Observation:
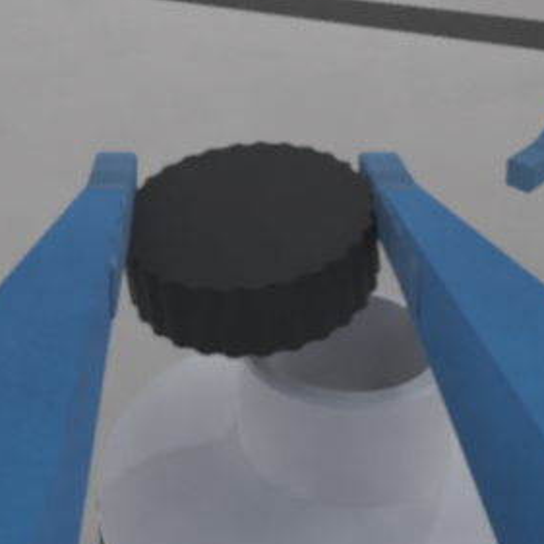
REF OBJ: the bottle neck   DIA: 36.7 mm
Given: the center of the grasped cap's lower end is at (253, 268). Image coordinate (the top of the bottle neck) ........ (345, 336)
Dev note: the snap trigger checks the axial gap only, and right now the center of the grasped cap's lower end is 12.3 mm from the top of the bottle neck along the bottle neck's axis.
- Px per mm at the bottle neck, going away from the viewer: 3.4
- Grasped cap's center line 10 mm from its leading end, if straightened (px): (252, 212)
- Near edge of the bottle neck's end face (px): (351, 402)
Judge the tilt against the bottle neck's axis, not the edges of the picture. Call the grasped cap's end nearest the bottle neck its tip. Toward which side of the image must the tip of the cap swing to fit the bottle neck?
Left
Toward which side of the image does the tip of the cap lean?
Right
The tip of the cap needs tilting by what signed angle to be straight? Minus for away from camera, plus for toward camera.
+9°
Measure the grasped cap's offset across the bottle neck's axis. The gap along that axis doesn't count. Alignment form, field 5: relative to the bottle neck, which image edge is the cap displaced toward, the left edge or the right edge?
Left edge
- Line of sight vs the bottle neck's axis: 58 deg
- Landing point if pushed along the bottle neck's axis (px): (253, 334)
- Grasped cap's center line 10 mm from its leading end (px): (246, 217)
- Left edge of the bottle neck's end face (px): (241, 332)
